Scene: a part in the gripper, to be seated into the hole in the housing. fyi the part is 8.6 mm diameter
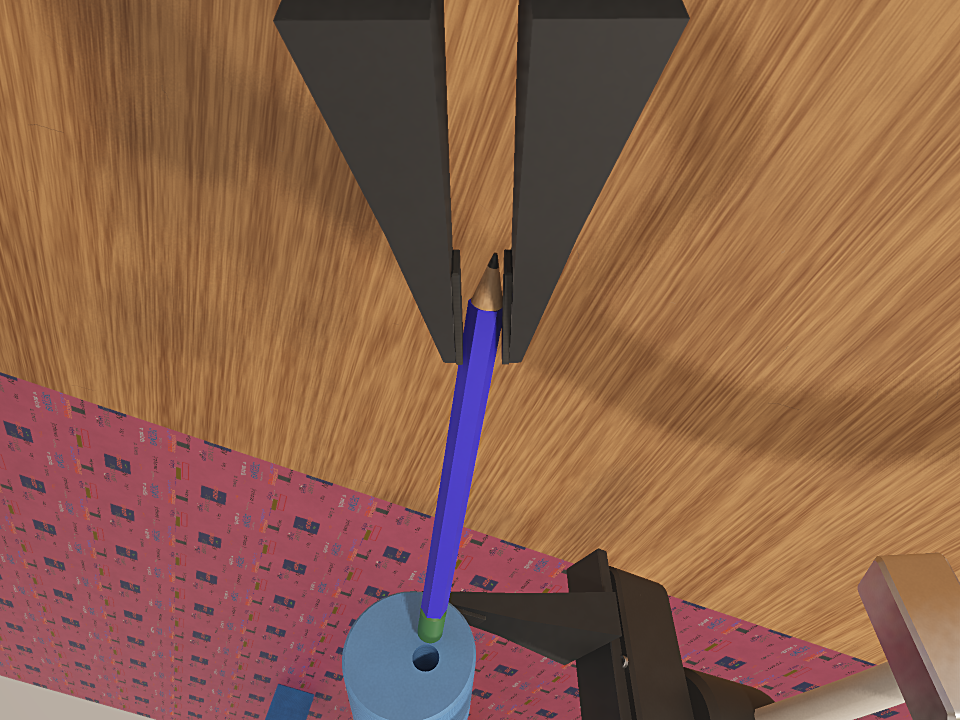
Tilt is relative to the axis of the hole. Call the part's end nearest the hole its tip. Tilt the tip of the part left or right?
Right
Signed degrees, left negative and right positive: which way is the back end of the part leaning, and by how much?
+6°
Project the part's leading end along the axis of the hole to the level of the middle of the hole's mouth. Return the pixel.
(429, 637)
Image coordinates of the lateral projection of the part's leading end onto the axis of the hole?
(425, 653)
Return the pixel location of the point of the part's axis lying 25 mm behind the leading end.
(437, 587)
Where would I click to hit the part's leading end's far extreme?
(429, 624)
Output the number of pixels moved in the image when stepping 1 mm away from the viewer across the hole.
3.0
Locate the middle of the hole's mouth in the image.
(425, 657)
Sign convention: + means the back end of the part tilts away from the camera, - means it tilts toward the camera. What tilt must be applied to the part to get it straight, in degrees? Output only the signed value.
-9
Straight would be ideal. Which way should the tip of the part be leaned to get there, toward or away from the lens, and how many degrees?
Away from the lens, 9°
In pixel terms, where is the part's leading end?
(429, 633)
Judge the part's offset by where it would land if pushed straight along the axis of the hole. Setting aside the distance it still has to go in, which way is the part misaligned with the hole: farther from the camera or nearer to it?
Farther
